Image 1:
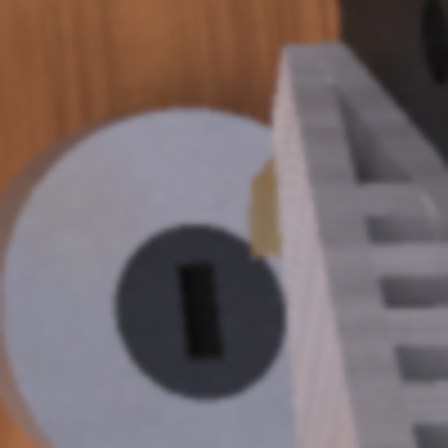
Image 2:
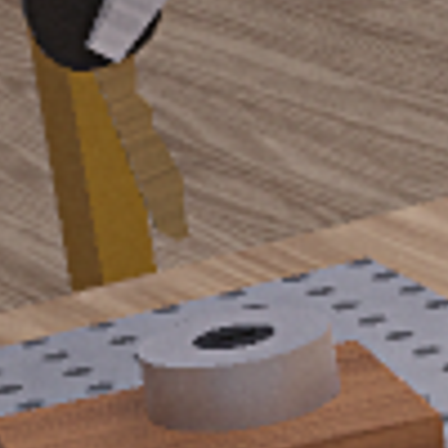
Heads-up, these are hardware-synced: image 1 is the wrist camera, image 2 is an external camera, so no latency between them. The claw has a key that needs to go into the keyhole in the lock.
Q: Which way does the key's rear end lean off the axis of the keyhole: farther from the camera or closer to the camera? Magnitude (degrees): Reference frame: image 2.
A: closer, 9°
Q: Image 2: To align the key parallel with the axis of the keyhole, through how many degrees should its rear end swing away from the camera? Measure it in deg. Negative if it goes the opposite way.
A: 9
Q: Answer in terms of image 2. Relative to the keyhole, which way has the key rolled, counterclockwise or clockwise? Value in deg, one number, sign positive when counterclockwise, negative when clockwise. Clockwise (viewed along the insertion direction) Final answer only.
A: -1
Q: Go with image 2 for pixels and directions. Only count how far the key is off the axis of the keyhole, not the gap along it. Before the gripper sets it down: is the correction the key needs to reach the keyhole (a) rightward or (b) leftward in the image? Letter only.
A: a
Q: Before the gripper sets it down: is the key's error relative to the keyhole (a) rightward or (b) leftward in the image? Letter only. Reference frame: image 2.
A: b
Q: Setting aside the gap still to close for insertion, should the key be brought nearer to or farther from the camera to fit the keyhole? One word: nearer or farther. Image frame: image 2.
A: farther
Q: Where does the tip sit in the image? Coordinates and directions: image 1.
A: (269, 240)
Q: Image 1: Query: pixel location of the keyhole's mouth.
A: (200, 311)
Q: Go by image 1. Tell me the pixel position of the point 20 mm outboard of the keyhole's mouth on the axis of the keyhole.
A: (298, 328)
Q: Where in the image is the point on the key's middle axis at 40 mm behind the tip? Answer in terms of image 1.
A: (439, 73)
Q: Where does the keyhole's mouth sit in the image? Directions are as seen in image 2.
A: (233, 336)
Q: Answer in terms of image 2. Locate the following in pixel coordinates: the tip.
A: (182, 236)
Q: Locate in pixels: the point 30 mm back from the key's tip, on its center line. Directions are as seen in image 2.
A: (113, 59)
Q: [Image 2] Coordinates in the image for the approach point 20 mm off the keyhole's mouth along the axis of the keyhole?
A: (213, 209)
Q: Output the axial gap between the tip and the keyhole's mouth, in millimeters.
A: 17 mm
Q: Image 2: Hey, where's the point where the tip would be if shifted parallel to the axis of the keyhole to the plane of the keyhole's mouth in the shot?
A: (199, 344)
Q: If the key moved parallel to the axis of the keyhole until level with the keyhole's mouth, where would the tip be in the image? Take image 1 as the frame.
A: (190, 236)
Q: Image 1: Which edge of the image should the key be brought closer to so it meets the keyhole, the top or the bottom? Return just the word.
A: bottom
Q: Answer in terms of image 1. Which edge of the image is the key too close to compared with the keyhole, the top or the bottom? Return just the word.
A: top
